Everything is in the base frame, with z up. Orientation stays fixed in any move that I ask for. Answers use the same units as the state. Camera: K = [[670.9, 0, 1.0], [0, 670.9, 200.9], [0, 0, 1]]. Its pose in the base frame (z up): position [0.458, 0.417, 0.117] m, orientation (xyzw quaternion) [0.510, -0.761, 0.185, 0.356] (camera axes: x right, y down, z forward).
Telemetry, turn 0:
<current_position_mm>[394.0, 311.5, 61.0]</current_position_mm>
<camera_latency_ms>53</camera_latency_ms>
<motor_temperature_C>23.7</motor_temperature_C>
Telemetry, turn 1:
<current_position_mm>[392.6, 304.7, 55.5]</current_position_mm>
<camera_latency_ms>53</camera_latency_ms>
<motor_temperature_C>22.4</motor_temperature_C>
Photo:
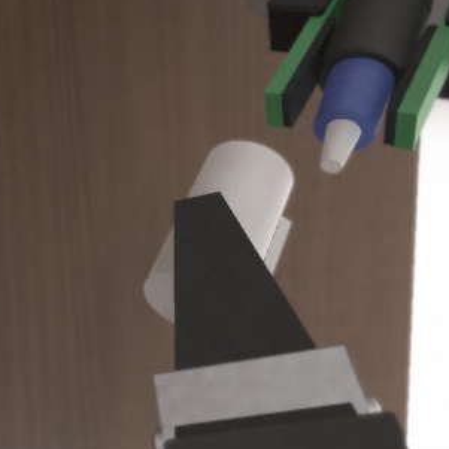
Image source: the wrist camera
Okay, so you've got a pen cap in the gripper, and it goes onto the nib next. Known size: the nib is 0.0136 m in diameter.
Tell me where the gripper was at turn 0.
[394.0, 311.5, 61.0]

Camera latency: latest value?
53 ms

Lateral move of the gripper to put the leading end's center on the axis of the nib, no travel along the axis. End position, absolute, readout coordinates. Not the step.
[391.8, 303.9, 71.4]
